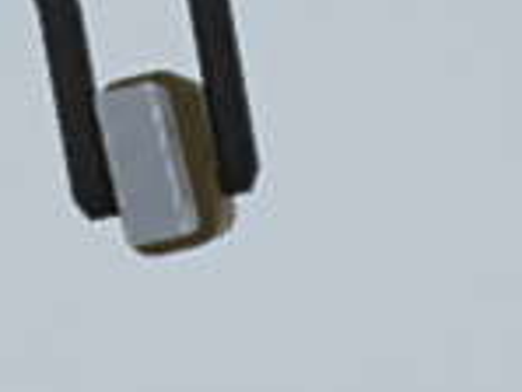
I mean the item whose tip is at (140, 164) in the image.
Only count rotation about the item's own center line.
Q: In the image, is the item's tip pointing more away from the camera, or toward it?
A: toward
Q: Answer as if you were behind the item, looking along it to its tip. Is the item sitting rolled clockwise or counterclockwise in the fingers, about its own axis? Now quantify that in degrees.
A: 3° clockwise
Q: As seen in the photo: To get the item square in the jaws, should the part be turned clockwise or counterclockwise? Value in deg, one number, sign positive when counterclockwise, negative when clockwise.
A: -3
